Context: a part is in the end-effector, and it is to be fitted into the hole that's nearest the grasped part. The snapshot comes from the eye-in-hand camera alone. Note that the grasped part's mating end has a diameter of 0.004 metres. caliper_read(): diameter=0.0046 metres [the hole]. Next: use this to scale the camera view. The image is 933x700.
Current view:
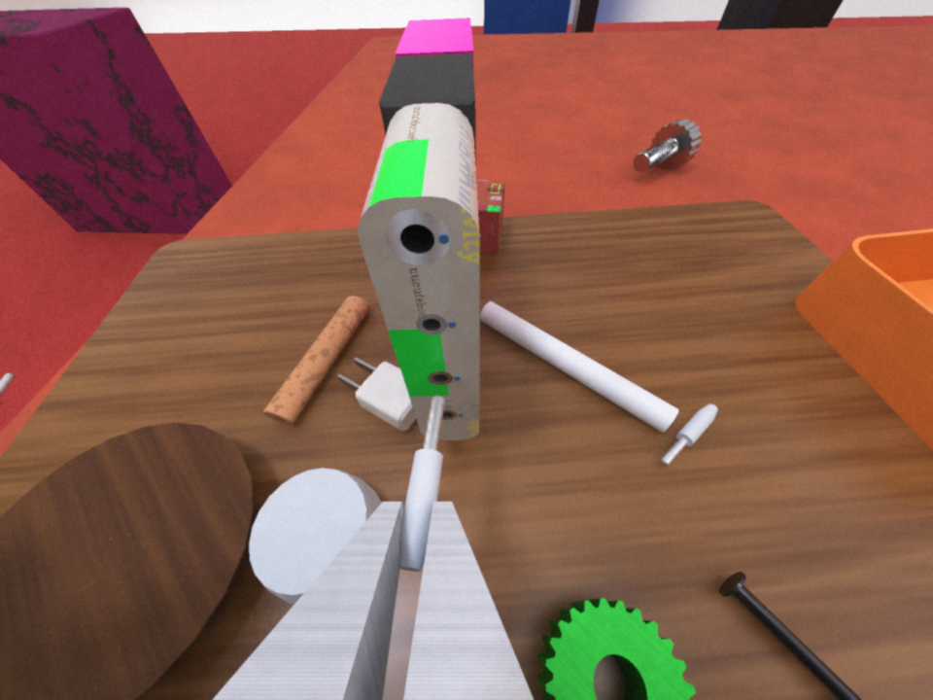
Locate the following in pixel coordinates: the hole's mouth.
(440, 378)

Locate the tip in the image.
(438, 398)

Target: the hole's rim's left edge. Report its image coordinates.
(432, 377)

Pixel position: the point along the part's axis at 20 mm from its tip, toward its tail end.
(427, 462)

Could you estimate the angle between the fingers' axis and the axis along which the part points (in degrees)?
24 degrees

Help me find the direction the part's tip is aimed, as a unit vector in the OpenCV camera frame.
[0.09, -0.75, 0.66]

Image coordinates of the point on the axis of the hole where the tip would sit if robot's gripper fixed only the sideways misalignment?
(439, 395)

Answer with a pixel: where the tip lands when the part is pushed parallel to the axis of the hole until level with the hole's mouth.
(439, 381)

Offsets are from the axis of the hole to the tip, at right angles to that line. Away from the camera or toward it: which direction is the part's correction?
Toward the camera.

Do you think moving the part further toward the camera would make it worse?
No

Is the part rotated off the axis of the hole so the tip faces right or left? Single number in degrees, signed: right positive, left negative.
6

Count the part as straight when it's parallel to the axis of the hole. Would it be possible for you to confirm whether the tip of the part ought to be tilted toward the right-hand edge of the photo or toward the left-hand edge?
It ought to be tilted toward the left-hand edge.

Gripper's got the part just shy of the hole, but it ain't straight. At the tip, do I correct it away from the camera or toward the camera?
Toward

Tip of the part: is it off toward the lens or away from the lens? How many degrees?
Away from the lens, 3°
